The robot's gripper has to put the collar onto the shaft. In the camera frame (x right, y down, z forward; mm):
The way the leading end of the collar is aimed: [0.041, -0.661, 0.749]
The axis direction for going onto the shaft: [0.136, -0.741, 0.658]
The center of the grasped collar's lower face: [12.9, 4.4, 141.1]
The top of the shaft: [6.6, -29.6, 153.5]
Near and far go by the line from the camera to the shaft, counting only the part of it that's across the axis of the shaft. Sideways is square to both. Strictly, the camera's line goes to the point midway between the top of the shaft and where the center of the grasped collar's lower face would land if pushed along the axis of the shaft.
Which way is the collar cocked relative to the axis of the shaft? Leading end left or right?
Left
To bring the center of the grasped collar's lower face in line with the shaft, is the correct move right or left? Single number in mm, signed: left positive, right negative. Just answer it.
11.4
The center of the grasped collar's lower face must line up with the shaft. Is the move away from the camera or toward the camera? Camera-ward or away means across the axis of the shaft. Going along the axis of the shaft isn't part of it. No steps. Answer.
Toward
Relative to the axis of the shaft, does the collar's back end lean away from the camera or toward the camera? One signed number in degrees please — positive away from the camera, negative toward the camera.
-7
